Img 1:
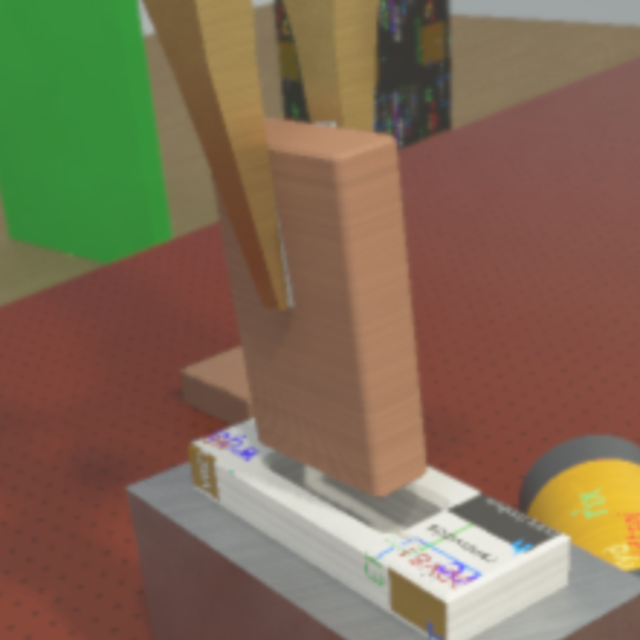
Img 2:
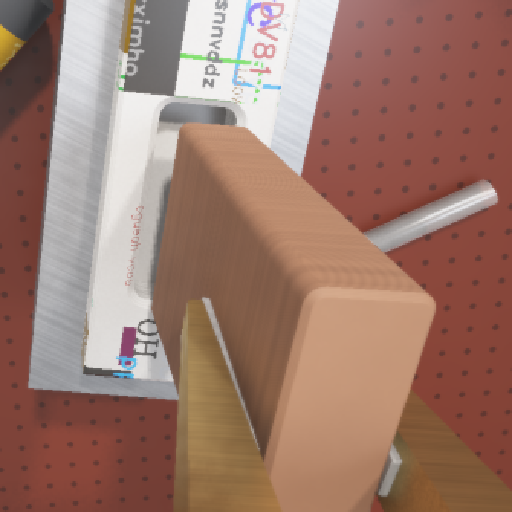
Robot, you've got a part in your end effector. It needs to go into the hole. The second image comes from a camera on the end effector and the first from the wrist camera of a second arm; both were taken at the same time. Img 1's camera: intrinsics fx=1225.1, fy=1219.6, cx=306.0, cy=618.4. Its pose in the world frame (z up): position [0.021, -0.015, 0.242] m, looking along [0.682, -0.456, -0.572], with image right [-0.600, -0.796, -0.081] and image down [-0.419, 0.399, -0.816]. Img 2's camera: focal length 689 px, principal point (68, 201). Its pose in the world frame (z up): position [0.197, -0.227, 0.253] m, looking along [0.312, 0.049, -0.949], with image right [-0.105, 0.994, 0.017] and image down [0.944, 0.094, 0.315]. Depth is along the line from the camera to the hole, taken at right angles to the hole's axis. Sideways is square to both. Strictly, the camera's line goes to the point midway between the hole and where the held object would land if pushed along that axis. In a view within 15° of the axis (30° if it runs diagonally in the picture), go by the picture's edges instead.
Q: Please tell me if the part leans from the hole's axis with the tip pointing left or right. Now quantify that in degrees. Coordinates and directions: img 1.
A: Right, 3 degrees
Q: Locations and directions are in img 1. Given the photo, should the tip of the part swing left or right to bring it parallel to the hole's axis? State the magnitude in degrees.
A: Left, 3 degrees
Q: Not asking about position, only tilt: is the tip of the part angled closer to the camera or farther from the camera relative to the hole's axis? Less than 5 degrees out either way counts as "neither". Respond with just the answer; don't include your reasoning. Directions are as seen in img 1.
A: neither
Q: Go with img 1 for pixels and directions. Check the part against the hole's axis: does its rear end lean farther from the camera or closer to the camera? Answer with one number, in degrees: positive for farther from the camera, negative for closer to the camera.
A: 1
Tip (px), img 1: (339, 458)
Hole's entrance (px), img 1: (351, 481)
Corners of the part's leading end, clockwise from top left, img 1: (259, 443), (305, 422), (426, 474), (379, 499)
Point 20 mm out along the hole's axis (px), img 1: (346, 413)
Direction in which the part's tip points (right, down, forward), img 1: [0.14, 0.82, 0.55]
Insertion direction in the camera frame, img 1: [0.08, 0.82, 0.57]
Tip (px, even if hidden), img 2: (198, 225)
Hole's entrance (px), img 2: (184, 209)
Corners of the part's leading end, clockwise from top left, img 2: (182, 124), (248, 130), (212, 315), (153, 311)
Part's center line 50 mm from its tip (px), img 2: (259, 333)
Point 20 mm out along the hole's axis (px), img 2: (200, 238)
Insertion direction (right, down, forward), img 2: [-0.02, -0.32, 0.95]
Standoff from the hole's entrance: 7 mm
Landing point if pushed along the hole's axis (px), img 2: (193, 215)
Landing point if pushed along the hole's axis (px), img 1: (341, 482)
